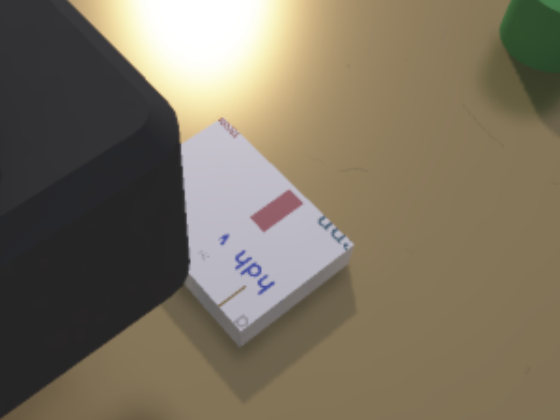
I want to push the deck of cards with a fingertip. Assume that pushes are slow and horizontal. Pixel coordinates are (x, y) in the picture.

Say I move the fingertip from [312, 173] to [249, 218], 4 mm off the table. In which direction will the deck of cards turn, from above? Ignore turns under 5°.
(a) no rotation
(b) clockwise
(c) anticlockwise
a
